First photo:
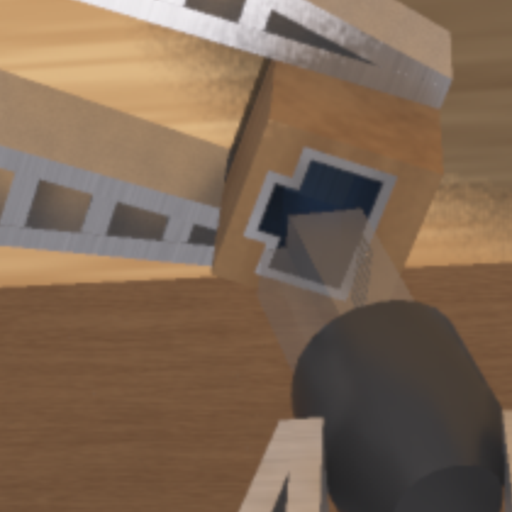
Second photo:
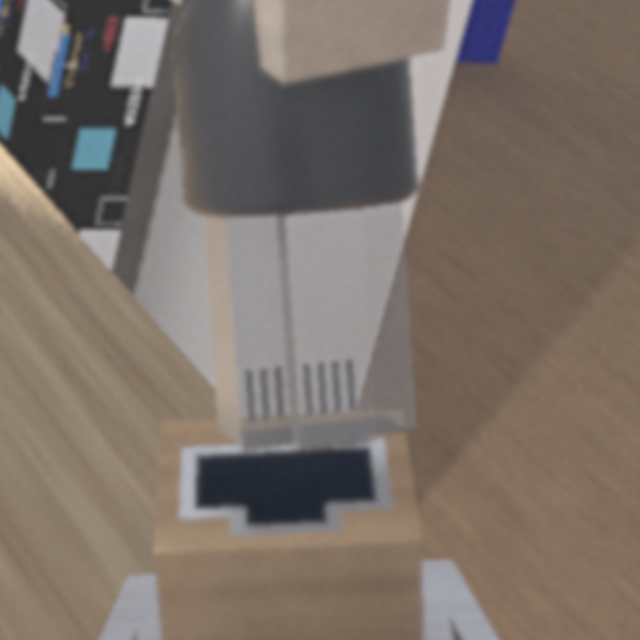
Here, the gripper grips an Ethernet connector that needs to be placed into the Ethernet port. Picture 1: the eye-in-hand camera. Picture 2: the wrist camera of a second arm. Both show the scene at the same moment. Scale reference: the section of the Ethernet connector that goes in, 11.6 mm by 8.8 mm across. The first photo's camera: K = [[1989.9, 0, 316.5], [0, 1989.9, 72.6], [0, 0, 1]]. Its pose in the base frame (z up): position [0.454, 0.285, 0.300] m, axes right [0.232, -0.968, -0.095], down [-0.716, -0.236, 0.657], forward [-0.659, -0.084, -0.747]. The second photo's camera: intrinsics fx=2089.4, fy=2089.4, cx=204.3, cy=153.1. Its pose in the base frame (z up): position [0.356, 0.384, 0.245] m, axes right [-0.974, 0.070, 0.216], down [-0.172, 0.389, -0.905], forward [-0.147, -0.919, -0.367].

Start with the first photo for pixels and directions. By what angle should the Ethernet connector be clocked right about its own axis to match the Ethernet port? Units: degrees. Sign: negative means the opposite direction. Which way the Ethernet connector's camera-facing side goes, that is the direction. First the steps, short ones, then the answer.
Across its tip, its midline runs from (270, 270) to (365, 260)
Matched to the Ethernet port, that would run from (273, 260) to (362, 270)
So it's rolled about 15° left
=> 15
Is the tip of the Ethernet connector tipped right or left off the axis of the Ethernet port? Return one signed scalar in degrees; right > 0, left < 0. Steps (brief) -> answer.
Tip at (318, 265)
30 mm back along its center line: (437, 493)
If it were straight, that would be at (307, 474)
The difference has a component of 131.2 px right
At about 13.31 px/mm, that's 131.2 / 13.31 = 9.9 mm
Its tail end leans asin(9.9 / 30) = 19° that way, so its tip points left
=> -19
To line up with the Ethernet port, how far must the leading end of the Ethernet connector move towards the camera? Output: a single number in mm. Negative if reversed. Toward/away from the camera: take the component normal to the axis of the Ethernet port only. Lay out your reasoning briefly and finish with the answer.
The first photo: tip at (318, 265), Ethernet port at (325, 225)
The second photo: tip at (316, 432), Ethernet port at (284, 478)
Let g be the gap along the axis, d the offset away from the first photo's camera, and s the offset to the right in the first photo
s ≈ -0.4 mm
In the first photo it looks 3.5 mm out along the axis: 0.5 g + 0.87 d = 3.5
In the second photo it looks 2.8 mm out along the axis: 0.85 g + 0.15 d + 0.51 s = 2.8
Solving: g = 3.1 mm, d = 2.2 mm
=> 2.2
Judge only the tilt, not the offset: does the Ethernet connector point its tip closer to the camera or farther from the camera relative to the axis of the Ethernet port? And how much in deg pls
5 degrees closer
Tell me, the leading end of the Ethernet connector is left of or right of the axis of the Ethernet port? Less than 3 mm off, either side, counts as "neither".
neither
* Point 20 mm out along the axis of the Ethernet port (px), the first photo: (319, 350)
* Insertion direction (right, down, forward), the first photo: [0.03, -0.43, 0.90]
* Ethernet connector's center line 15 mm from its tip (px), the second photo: (300, 204)
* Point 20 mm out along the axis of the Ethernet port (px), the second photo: (269, 202)
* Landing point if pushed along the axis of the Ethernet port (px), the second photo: (318, 474)
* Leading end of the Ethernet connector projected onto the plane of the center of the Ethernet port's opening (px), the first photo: (319, 246)
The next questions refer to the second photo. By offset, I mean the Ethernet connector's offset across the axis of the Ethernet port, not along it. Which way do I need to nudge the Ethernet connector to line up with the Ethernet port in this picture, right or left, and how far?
Left, 2.3 mm
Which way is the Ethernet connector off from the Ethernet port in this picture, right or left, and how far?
Right, 2.3 mm
